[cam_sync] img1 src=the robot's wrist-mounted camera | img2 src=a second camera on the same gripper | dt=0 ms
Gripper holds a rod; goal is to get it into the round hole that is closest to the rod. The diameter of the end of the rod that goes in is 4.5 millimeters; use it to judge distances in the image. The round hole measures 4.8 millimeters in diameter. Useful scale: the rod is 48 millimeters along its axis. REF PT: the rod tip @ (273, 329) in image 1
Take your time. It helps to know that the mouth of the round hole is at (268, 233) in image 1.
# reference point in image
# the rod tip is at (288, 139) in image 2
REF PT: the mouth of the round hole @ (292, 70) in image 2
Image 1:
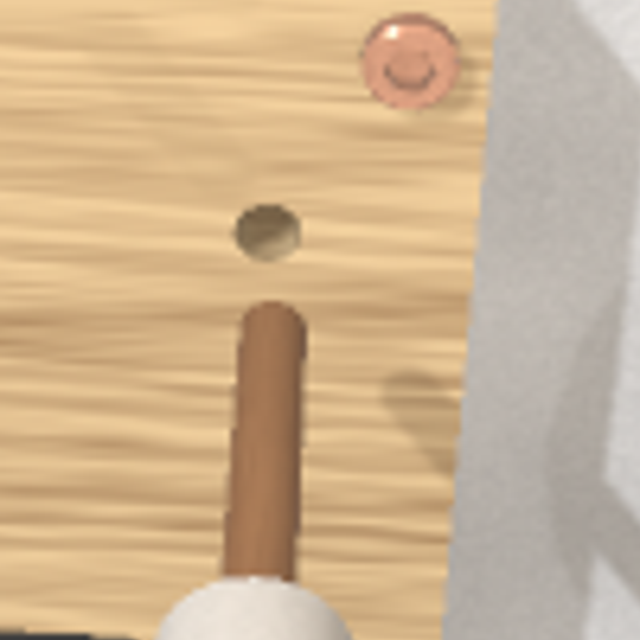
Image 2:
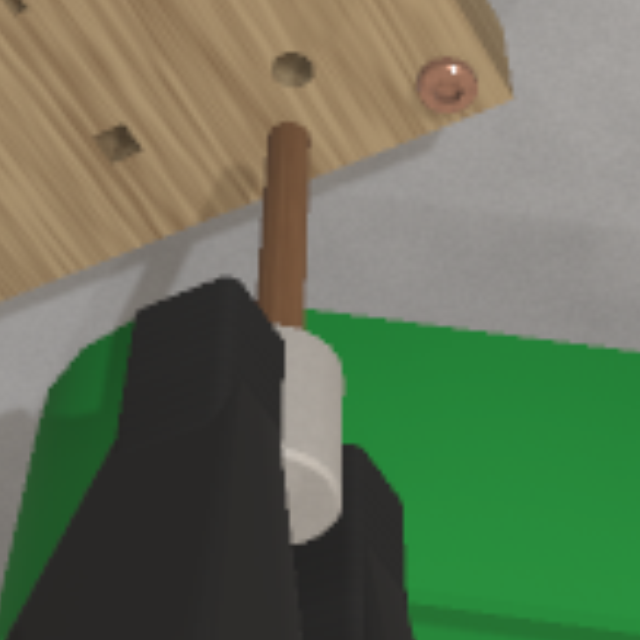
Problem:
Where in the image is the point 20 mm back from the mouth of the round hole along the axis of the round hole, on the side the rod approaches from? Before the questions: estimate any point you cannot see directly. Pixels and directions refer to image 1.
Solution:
(258, 396)
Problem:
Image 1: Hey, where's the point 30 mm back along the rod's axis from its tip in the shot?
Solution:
(257, 615)
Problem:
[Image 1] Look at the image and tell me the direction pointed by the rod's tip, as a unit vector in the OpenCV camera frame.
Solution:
[0.05, -0.51, 0.86]
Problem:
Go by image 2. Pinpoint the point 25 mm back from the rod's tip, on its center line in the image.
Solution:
(280, 304)
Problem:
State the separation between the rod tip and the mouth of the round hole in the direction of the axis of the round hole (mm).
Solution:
11.6 mm
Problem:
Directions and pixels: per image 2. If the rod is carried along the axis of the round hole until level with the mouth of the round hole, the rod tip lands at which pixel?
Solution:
(292, 76)
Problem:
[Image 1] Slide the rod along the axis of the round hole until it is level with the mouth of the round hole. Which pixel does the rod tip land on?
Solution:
(277, 238)
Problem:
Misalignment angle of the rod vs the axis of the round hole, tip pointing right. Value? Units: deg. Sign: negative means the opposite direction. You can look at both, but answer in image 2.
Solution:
0.0
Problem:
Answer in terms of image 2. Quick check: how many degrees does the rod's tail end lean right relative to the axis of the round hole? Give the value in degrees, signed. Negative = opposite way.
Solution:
0.0
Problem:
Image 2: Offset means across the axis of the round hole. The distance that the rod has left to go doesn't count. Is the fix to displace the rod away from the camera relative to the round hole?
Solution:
No
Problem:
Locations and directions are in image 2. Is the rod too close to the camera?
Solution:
No.
